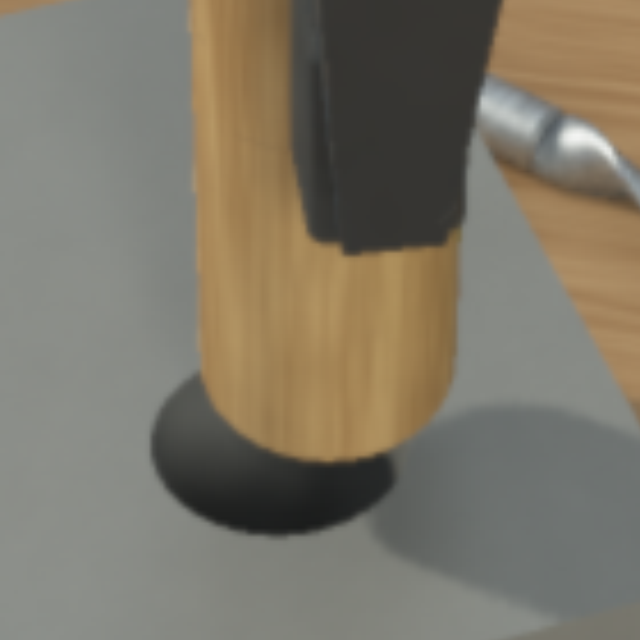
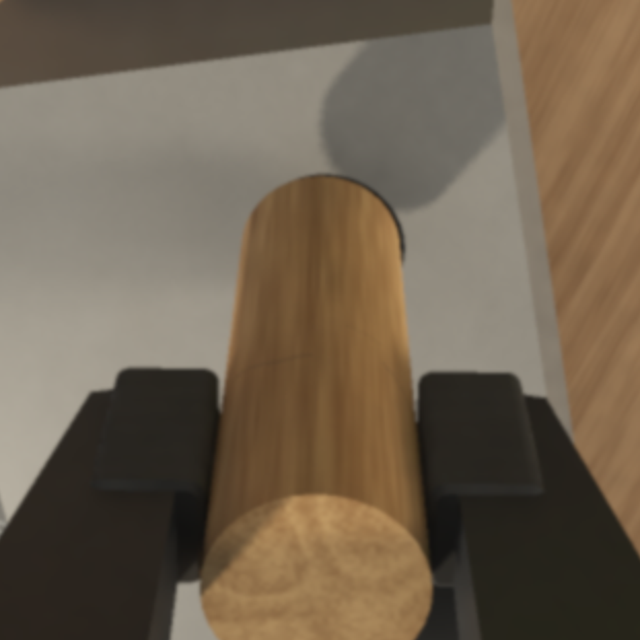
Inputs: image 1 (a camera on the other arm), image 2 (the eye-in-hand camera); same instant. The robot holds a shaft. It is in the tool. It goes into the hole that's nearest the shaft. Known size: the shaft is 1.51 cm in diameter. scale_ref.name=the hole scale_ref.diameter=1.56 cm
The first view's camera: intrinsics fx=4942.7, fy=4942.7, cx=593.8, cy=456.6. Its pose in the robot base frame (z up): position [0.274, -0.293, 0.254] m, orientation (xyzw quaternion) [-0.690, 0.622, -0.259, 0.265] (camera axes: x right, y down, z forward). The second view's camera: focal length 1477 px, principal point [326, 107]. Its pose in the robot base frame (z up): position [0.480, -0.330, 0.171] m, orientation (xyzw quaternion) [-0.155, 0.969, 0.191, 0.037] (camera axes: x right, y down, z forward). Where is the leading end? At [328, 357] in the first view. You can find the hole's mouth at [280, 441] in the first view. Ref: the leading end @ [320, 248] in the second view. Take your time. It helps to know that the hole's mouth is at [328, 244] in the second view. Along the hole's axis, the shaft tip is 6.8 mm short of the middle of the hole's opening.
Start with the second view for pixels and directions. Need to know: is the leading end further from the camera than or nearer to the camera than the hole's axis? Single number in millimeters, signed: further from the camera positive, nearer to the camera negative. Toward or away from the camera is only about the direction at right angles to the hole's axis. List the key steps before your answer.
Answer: The second view: leading end at [320, 248], hole at [328, 244]
The first view: leading end at [328, 357], hole at [280, 441]
Let g be the gap along the axis, d the offset away from the second view's camera, and s the offset to the right in the second view
s ≈ -0.6 mm
In the second view it looks 0.5 mm out along the axis: 0.46 g + 0.89 d = 0.5
In the first view it looks 4.9 mm out along the axis: 0.69 g + 0.09 d - 0.72 s = 4.9
Solving: g = 6.9 mm, d = -3.0 mm
Final answer: -3.0

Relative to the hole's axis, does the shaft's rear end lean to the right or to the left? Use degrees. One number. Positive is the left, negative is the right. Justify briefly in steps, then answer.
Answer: Leading end at [320, 248]
30 mm back along its center line: [318, 425]
If it were straight, that would be at [268, 421]
The difference has a component of 48.9 px to the right
At about 12.98 px/mm, that's 48.9 / 12.98 = 3.8 mm
Its rear end leans asin(3.8 / 30) = 7° that way, so its leading end points to the left
Final answer: -7

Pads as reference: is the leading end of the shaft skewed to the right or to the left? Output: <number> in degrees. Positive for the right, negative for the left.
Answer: 0
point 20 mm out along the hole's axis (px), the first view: [273, 200]
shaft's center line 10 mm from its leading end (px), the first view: [328, 252]
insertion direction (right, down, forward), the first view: [-0.03, 0.69, 0.73]
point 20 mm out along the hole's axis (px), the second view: [299, 345]
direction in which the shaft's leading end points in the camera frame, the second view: [0.00, -0.37, 0.93]
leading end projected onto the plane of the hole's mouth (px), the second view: [329, 218]
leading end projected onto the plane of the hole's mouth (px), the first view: [329, 436]

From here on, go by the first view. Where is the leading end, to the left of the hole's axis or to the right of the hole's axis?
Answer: right
